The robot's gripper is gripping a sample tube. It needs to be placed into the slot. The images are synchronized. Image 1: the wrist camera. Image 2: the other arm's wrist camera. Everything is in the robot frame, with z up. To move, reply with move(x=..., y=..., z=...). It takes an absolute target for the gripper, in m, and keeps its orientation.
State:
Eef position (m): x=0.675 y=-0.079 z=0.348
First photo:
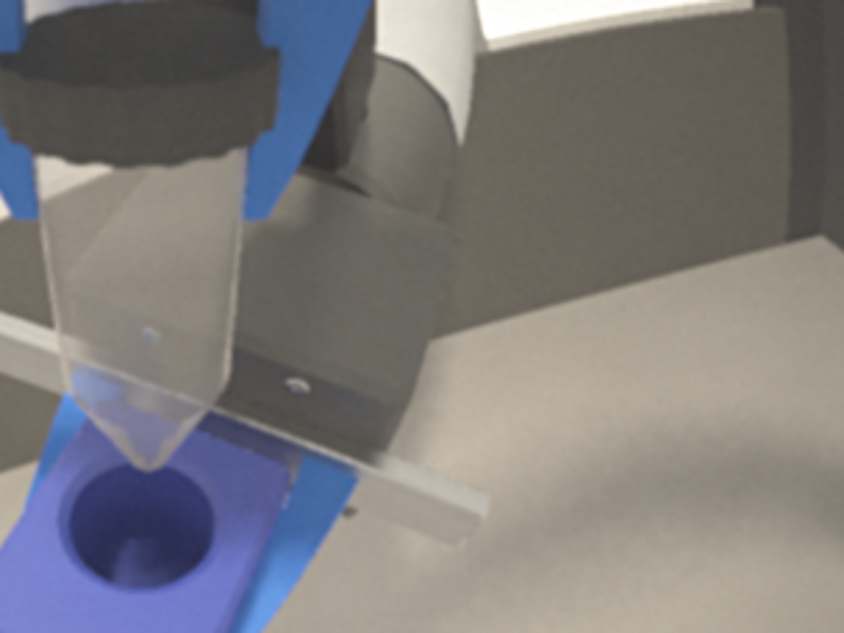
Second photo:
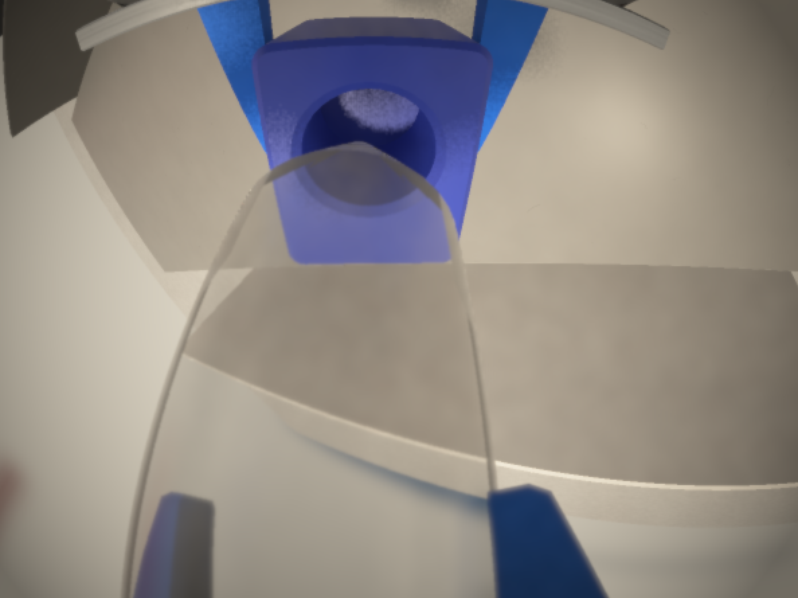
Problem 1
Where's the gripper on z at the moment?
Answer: 0.348
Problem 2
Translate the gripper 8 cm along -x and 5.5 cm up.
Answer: move(x=0.595, y=-0.079, z=0.403)
